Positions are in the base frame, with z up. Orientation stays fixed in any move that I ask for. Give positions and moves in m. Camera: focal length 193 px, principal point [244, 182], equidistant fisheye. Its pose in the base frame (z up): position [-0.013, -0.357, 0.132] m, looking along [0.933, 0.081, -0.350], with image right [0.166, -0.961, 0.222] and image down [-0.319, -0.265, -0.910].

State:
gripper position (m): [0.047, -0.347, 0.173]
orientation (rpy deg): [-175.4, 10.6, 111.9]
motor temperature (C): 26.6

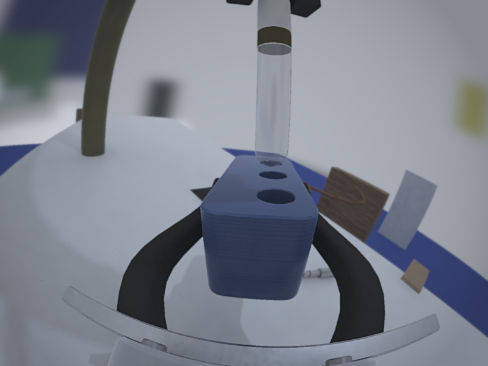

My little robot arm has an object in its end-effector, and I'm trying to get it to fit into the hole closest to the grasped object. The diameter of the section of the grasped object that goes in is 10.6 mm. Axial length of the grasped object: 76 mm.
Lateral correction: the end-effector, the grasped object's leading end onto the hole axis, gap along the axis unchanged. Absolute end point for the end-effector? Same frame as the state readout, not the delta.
[0.047, -0.349, 0.173]
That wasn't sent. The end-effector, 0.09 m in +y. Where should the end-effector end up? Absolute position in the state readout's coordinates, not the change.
[0.047, -0.257, 0.173]
